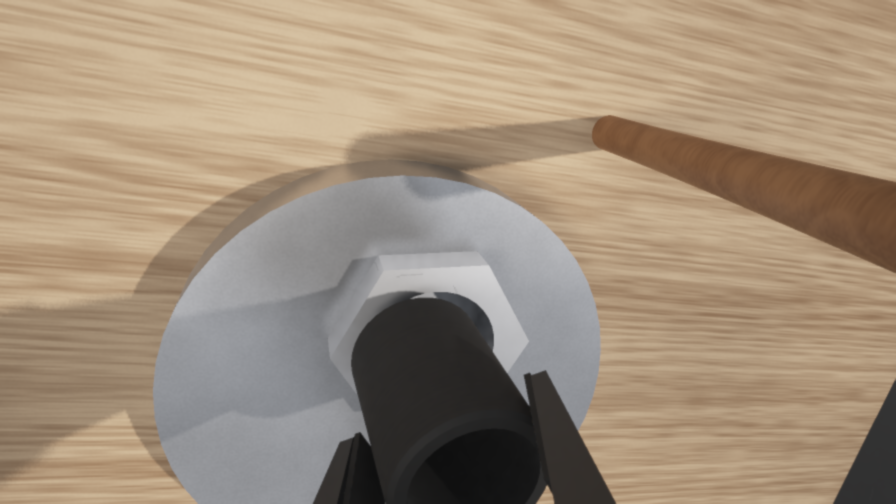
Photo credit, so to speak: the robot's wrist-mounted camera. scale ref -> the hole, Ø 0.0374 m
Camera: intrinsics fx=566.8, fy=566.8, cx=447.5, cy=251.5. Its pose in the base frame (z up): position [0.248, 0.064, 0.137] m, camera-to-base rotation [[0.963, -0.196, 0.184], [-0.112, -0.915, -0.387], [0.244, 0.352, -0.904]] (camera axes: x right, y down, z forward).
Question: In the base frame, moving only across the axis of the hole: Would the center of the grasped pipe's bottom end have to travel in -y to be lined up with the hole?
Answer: Yes

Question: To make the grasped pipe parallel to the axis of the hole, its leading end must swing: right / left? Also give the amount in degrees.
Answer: Right, 2.1°

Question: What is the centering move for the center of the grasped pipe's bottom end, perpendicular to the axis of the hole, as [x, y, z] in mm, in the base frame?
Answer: [5.9, -2.7, 0.0]

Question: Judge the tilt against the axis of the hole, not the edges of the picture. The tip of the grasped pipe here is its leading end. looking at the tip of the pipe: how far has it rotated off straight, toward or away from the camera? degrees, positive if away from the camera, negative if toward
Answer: -3.6°

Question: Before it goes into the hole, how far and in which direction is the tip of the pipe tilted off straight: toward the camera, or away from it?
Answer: 3.6° toward the camera

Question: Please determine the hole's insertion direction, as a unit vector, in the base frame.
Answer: [0.00, 0.00, -1.00]

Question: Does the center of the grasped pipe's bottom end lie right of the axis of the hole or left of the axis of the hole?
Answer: Left

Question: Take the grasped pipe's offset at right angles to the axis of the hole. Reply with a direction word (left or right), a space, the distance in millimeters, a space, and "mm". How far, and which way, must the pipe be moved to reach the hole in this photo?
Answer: right 5 mm

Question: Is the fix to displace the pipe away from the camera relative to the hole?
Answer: Yes

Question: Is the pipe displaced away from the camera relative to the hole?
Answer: No

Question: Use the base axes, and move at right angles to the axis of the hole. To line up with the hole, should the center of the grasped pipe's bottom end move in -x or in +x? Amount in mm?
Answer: +x, 6 mm
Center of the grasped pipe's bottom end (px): (416, 355)
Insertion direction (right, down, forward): [-0.24, -0.35, 0.90]
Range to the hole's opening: 16.9 cm
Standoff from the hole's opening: 5 mm
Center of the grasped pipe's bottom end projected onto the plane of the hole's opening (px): (413, 346)
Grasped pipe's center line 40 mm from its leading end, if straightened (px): (452, 450)
